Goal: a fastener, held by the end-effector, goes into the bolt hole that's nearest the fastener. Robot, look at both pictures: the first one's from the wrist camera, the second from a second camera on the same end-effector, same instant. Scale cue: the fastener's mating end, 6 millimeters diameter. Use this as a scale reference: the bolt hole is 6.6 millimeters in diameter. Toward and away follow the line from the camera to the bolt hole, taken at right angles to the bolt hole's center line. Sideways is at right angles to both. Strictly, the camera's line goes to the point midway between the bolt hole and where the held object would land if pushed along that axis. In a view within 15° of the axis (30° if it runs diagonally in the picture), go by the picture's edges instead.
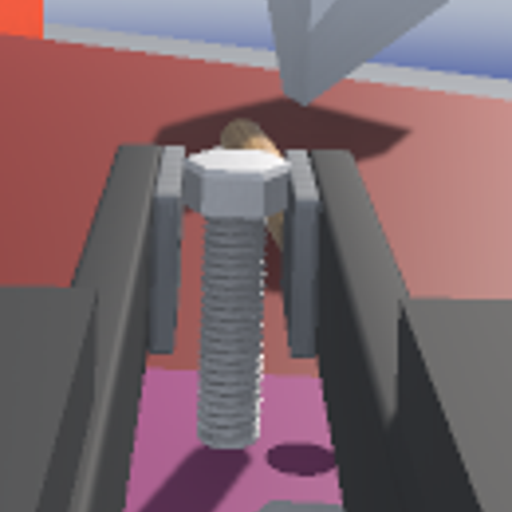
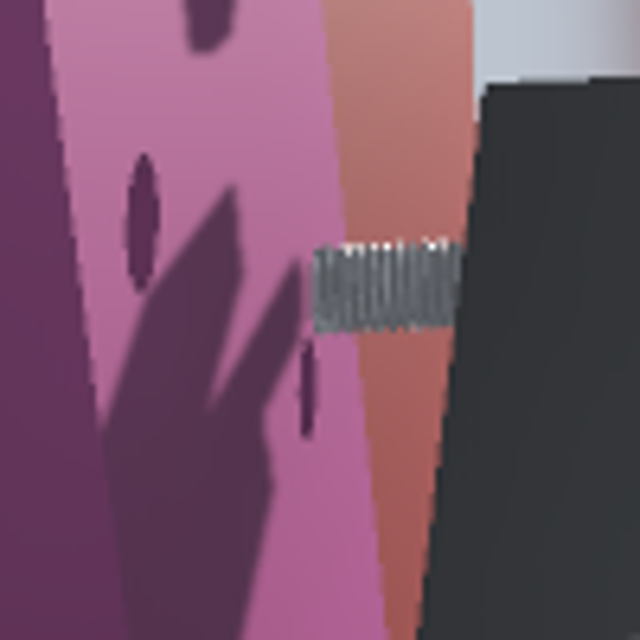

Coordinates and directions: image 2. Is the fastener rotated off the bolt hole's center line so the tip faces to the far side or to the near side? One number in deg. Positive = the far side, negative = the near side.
0
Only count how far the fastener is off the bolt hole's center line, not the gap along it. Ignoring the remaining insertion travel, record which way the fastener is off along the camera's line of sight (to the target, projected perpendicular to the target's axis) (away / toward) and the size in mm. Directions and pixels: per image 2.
Toward, 3 mm
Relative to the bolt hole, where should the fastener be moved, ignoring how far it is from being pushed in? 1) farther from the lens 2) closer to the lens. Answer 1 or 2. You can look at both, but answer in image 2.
1
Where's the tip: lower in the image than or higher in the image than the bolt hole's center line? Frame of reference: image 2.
Higher
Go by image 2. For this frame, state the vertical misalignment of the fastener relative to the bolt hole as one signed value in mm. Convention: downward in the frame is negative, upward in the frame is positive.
+6 mm
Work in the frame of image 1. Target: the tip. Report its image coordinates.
(227, 436)
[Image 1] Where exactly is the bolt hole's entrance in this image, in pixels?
(301, 458)
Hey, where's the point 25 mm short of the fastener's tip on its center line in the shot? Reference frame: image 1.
(237, 164)
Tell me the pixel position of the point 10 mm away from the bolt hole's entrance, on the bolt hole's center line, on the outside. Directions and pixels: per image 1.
(305, 348)
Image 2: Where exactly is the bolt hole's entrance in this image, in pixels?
(307, 389)
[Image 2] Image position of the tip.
(317, 290)
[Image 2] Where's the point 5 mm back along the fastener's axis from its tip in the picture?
(389, 287)
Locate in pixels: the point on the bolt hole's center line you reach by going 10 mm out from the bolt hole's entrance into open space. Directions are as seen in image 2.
(452, 383)
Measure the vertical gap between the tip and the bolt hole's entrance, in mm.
1 mm
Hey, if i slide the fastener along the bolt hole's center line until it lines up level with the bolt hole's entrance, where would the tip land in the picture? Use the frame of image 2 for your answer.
(301, 290)
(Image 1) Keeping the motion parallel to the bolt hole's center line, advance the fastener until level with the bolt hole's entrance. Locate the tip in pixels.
(227, 448)
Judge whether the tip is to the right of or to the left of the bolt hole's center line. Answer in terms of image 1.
Left
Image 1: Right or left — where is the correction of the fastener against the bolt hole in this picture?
Right
